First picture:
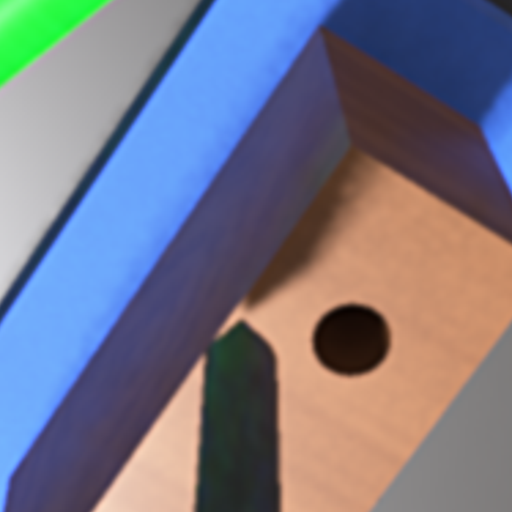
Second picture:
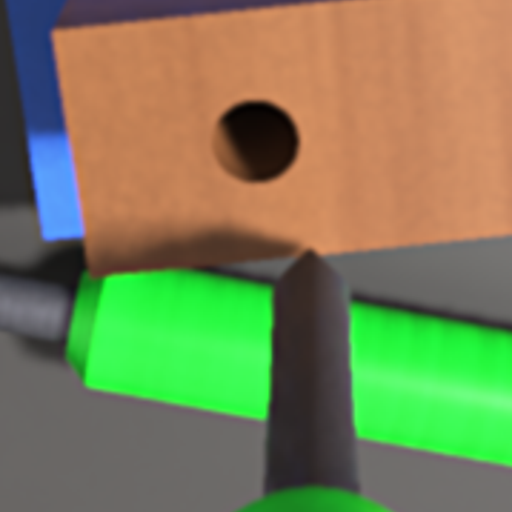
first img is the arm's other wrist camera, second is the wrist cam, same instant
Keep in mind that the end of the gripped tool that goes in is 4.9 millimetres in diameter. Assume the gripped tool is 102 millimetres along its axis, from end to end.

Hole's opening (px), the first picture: (351, 340)
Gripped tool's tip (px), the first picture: (241, 323)
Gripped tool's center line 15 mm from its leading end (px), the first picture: (239, 413)
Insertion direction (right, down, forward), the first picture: [-0.04, -0.31, 0.95]
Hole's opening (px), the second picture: (255, 141)
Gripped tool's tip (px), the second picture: (310, 253)
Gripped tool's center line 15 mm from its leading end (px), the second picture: (310, 354)
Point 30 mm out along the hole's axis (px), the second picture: (242, 317)
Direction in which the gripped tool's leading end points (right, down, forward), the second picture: [-0.04, -0.35, 0.93]
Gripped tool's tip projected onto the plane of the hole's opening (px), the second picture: (310, 246)
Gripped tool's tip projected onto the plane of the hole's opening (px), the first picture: (241, 316)
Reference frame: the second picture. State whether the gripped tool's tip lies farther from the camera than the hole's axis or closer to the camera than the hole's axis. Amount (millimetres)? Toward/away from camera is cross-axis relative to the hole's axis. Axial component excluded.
7.0 mm farther
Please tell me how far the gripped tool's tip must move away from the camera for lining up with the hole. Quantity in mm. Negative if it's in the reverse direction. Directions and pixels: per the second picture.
-7.0
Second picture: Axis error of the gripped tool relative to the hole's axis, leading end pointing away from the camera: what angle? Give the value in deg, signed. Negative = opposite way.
-3
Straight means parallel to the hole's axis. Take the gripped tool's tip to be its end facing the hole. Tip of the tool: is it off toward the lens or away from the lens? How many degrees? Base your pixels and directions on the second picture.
Toward the lens, 3°
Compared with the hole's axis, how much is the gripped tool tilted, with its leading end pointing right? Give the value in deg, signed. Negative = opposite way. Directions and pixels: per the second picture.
0
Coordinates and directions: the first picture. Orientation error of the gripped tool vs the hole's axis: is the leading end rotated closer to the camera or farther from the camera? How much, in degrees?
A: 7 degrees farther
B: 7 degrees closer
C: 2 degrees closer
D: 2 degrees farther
D
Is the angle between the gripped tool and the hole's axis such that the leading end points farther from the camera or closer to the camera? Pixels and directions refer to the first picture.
Farther
